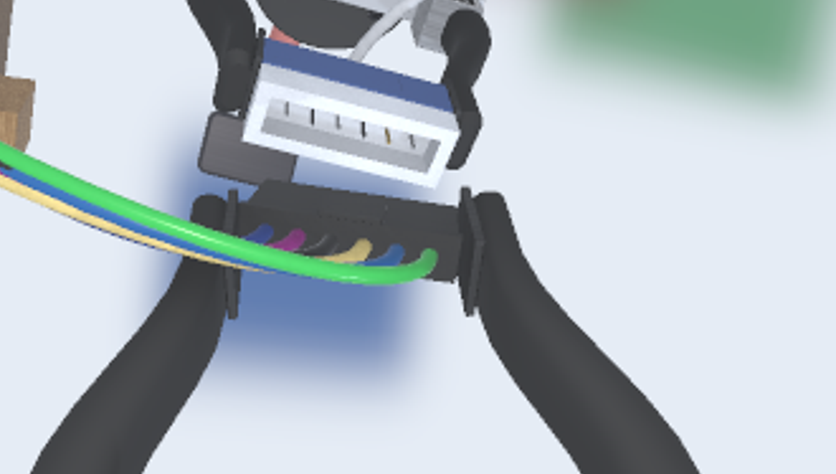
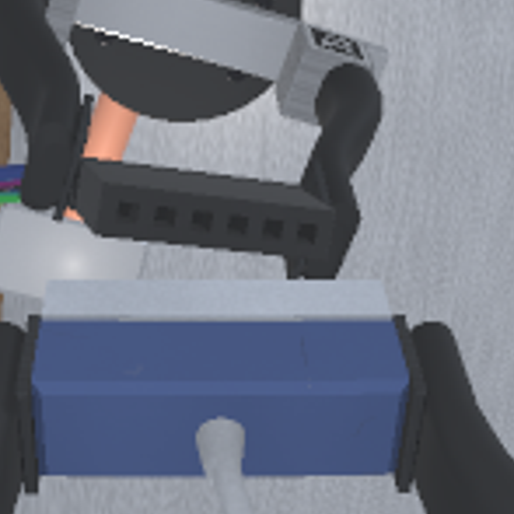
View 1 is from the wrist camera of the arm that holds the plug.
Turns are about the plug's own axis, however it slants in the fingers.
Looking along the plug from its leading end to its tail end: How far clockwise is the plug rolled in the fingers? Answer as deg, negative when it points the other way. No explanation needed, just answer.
-6

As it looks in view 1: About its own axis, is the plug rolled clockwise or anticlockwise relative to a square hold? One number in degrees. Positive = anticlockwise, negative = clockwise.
-6

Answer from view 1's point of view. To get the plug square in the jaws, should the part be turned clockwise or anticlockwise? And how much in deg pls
6 degrees anticlockwise

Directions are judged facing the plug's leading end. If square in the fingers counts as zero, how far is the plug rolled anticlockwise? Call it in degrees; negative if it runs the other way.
6
